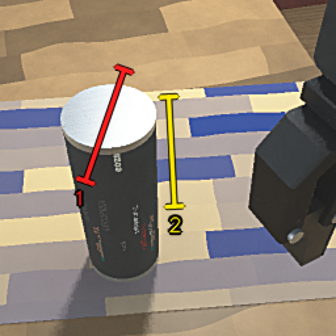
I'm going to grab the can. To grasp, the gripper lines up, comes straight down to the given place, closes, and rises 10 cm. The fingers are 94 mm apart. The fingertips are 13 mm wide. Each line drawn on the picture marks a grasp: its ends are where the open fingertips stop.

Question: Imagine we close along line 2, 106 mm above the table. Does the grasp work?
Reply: No
